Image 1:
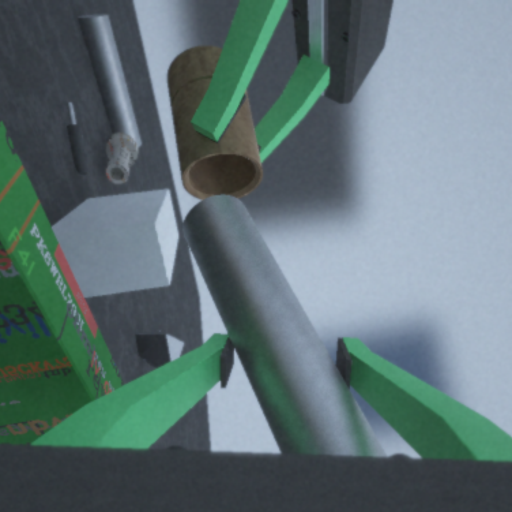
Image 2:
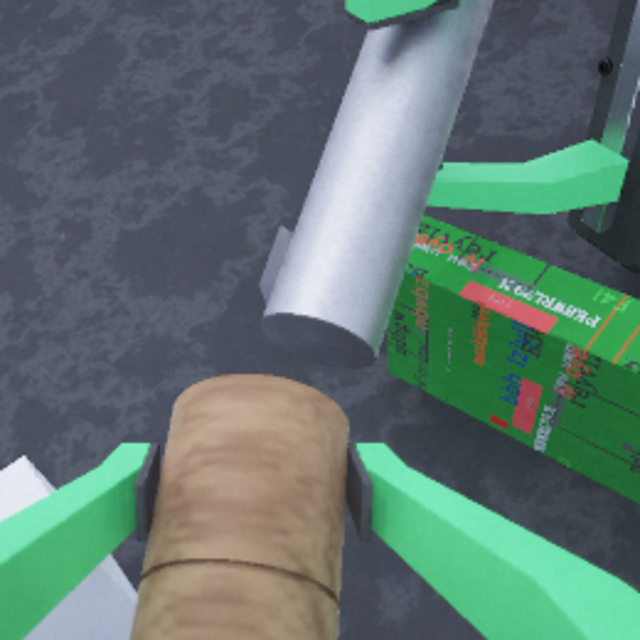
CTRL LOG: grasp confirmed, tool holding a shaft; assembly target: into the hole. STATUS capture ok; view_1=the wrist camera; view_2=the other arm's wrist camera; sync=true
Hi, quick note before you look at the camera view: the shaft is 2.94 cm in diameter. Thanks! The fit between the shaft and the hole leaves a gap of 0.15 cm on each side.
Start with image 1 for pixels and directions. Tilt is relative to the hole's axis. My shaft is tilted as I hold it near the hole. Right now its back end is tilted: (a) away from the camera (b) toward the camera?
b
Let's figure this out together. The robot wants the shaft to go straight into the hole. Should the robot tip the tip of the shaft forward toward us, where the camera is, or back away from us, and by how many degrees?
Forward toward us, 16 degrees.
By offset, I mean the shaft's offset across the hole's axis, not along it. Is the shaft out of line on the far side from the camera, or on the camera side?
On the camera side, 10.2 mm.
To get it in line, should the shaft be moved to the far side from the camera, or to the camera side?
To the far side from the camera, 10.2 mm.
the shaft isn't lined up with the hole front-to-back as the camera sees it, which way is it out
forward, toward the camera
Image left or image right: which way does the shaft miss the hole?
Image left
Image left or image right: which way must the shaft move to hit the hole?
Image right
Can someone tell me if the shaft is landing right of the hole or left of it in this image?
It's landing left of it.
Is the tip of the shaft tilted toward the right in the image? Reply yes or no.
no
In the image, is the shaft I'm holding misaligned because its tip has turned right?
No
